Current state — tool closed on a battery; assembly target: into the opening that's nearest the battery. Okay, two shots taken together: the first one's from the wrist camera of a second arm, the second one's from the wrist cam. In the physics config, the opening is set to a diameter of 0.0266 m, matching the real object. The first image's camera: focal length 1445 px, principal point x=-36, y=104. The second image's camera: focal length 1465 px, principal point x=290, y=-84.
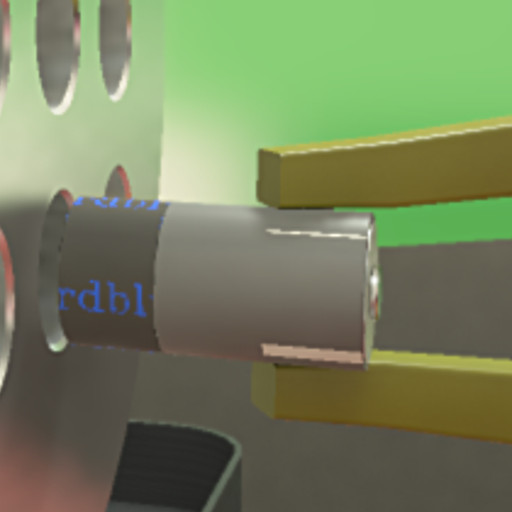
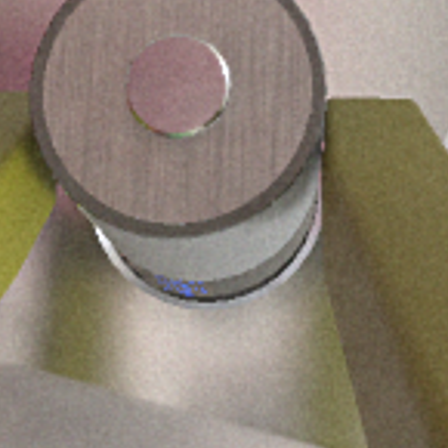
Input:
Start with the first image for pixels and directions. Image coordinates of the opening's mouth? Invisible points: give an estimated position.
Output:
x=61, y=269
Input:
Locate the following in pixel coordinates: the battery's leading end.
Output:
x=76, y=270
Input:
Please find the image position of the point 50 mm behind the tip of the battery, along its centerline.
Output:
x=371, y=291
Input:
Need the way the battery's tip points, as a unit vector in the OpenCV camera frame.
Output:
[-0.94, -0.03, 0.34]
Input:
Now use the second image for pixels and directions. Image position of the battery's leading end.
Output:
x=208, y=184
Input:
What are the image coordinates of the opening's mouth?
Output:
x=208, y=188
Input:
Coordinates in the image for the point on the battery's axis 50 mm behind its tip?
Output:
x=177, y=87
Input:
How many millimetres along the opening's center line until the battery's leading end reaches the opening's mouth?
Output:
2.8 mm
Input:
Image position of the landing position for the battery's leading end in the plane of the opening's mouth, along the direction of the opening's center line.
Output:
x=208, y=188
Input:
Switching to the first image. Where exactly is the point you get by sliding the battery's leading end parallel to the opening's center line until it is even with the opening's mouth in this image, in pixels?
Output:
x=61, y=269
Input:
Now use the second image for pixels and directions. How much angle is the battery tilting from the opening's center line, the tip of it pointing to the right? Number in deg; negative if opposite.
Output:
+1
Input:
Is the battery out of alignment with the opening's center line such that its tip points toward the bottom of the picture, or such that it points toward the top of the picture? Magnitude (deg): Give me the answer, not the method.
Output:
0°
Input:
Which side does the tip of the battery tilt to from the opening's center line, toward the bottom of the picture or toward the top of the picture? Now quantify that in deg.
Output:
0°
